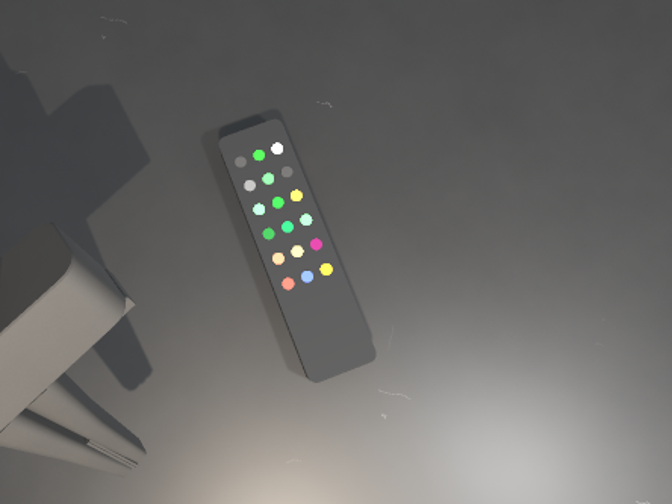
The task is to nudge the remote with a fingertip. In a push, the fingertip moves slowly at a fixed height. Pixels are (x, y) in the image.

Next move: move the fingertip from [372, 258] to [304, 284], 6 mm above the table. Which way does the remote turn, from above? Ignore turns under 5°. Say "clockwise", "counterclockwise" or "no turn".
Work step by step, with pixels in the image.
In the image, it goes mostly left.
The center of mass is at [294, 248].
The push's line passes below the center of mass.
Pushing left, below the center of mass, turns it clockwise.
Answer: clockwise
